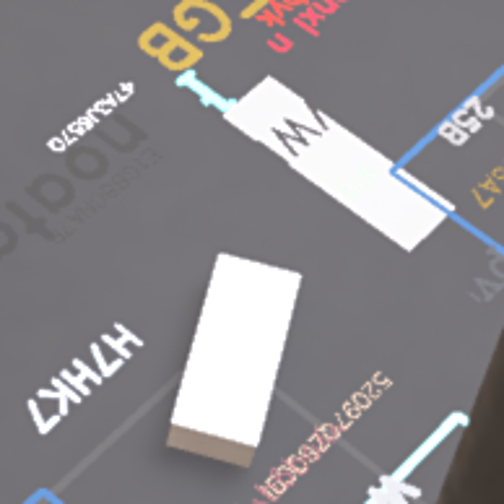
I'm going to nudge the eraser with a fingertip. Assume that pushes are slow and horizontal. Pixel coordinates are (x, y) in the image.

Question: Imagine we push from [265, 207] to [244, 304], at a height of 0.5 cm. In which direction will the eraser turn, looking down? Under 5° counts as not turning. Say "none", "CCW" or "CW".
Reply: none
